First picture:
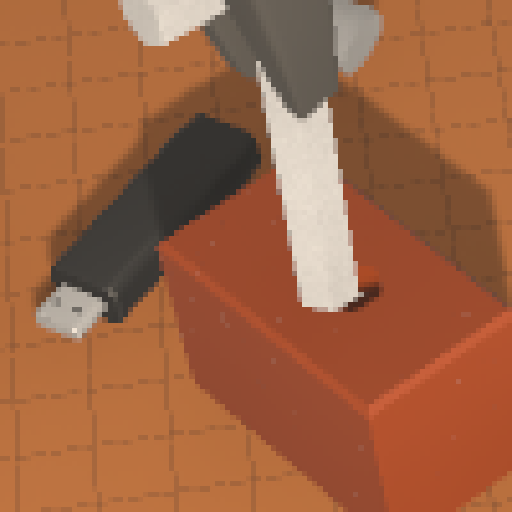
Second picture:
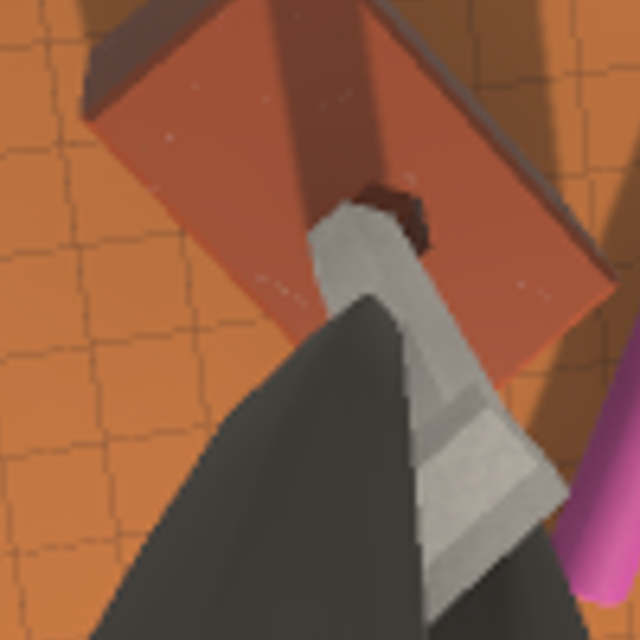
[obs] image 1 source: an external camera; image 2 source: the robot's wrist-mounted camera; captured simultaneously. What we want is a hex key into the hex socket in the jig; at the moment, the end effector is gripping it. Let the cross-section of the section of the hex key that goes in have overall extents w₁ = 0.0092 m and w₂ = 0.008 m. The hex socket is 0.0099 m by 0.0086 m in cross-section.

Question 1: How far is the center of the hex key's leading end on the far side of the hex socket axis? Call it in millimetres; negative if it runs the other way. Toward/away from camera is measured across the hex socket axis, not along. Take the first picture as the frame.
-0.7
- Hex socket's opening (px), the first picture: (348, 287)
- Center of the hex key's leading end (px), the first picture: (329, 292)
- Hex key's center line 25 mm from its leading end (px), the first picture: (303, 144)
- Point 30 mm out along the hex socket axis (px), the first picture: (311, 116)
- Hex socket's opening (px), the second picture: (381, 232)
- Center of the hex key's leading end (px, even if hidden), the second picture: (354, 247)
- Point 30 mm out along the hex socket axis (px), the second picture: (427, 356)
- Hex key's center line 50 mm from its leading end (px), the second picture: (452, 453)
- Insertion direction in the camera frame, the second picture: [-0.15, -0.16, 0.98]
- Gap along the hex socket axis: 0.4 mm
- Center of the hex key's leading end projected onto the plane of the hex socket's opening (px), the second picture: (353, 245)
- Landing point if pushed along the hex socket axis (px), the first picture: (329, 294)
